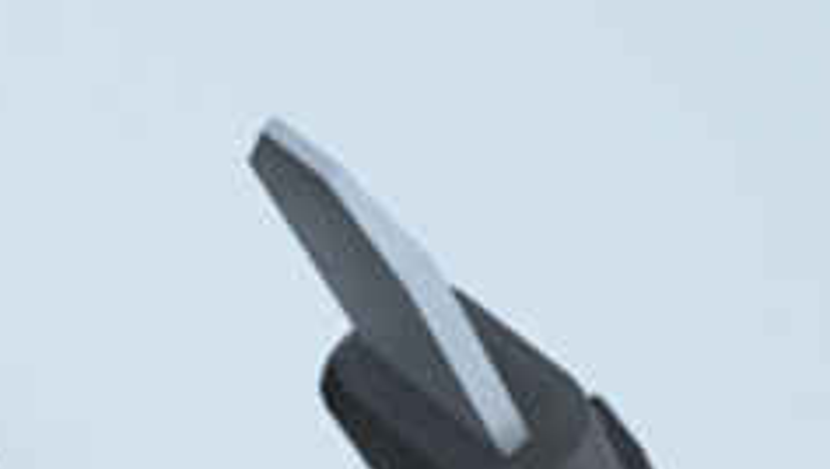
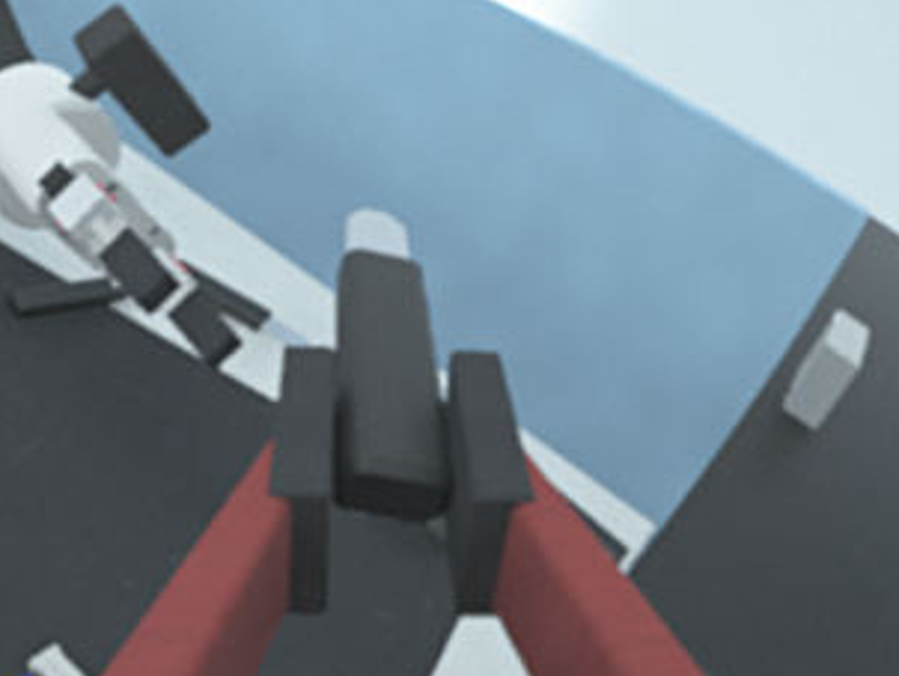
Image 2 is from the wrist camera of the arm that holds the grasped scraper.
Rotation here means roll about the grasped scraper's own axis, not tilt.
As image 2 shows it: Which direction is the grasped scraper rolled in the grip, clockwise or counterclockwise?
Clockwise
